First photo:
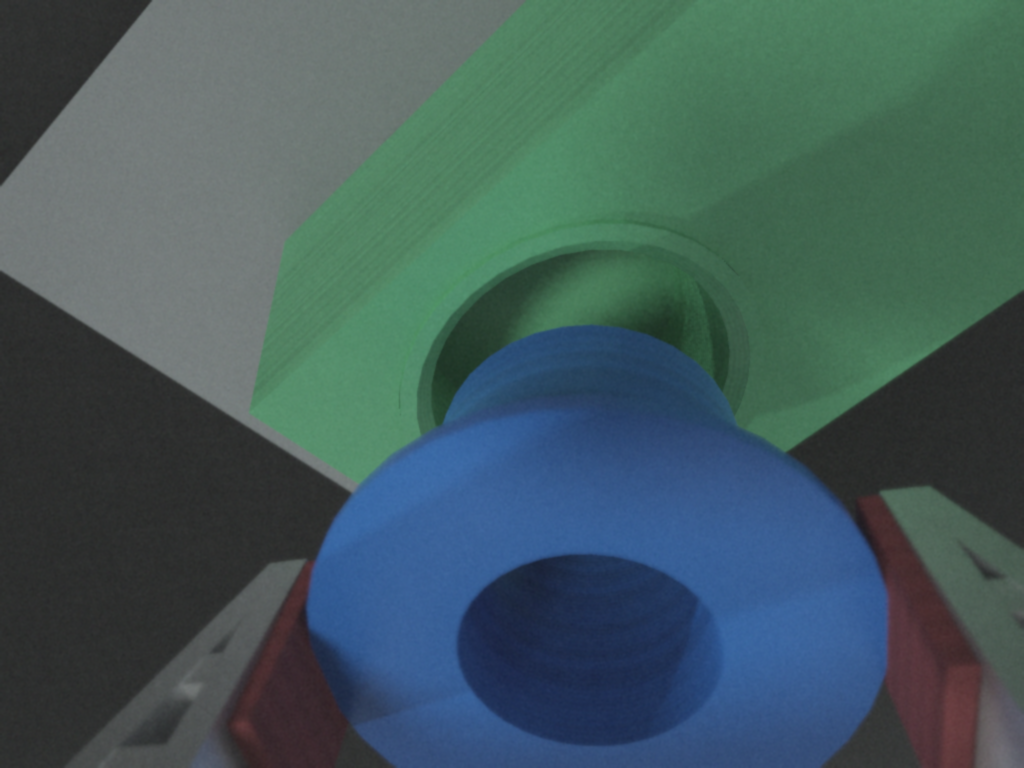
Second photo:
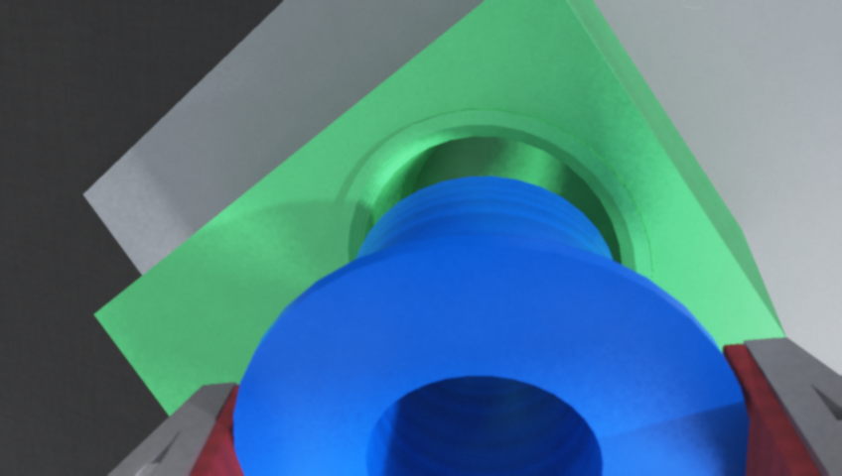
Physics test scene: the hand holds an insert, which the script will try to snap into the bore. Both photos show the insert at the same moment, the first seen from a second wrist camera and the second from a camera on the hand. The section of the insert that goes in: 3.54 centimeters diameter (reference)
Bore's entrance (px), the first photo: (587, 398)
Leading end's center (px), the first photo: (587, 462)
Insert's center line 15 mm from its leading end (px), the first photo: (587, 544)
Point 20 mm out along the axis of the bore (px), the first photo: (631, 505)
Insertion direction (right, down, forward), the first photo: [-0.16, -0.57, 0.81]
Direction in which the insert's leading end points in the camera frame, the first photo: [0.09, -0.46, 0.88]
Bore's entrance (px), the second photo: (481, 271)
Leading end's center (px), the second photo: (482, 298)
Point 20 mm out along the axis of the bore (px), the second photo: (443, 327)
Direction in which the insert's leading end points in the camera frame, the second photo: [0.09, -0.46, 0.88]
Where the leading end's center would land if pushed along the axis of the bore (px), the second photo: (500, 269)
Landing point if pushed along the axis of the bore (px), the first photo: (566, 406)

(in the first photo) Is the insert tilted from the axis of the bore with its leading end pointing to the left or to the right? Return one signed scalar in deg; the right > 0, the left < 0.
+11

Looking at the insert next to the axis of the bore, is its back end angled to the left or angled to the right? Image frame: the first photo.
Left

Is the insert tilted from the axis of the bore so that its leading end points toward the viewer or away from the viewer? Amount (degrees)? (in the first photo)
12 degrees away

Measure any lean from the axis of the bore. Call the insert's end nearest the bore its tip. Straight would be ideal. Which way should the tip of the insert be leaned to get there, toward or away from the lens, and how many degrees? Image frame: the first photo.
Toward the lens, 12°

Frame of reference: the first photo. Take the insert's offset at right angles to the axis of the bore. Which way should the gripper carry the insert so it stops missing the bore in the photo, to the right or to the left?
It should carry it to the right.

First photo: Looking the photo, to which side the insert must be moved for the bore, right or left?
Right

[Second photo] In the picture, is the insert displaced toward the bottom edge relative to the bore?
No

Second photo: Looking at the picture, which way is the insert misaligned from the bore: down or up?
Up

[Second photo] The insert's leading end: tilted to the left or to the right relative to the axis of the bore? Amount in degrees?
14 degrees left

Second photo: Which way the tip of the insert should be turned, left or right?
It should be turned to the right.
